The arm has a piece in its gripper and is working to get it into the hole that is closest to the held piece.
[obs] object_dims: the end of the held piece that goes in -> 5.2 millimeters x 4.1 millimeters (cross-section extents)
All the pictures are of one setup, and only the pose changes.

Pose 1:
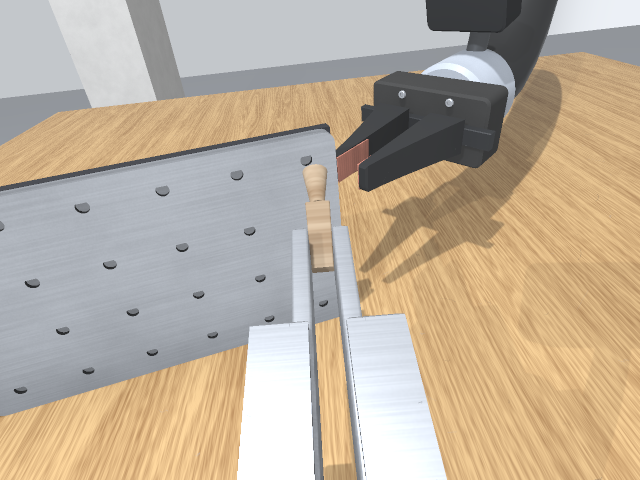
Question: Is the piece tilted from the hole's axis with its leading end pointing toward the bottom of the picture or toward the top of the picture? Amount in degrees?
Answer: Up, 12 deg

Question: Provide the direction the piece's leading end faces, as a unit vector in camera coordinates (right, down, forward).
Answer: [-0.05, -0.70, 0.72]

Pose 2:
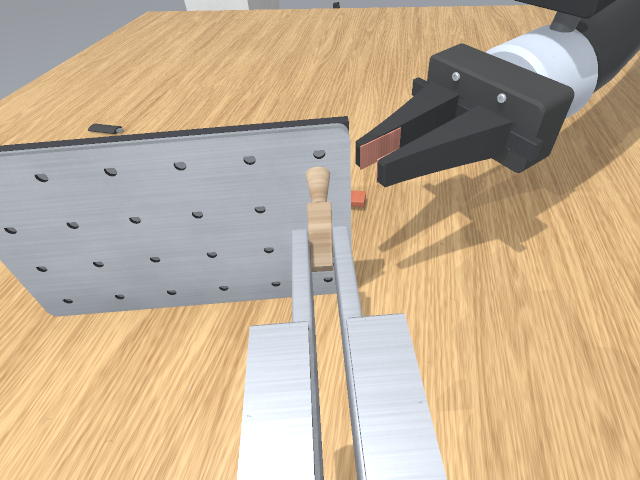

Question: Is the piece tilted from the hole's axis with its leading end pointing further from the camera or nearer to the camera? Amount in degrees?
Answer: Further, 2 deg

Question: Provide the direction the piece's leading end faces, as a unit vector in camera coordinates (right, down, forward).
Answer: [-0.03, -0.68, 0.74]

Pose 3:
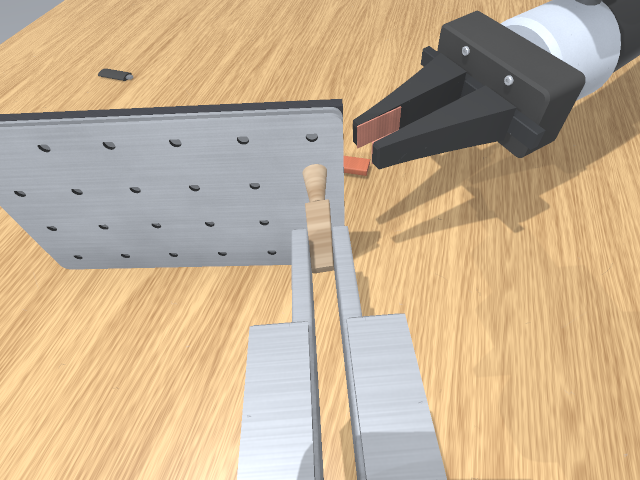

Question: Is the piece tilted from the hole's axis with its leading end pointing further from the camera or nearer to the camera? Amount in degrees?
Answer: Further, 9 deg

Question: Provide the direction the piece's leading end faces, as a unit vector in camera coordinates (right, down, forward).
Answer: [-0.05, -0.70, 0.72]

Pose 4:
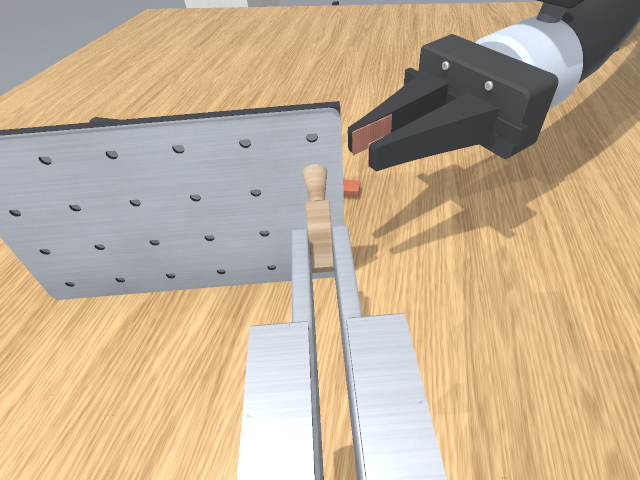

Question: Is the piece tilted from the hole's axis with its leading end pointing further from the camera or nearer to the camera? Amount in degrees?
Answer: 0 deg

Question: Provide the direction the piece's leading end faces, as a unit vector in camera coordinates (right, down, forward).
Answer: [-0.05, -0.70, 0.72]
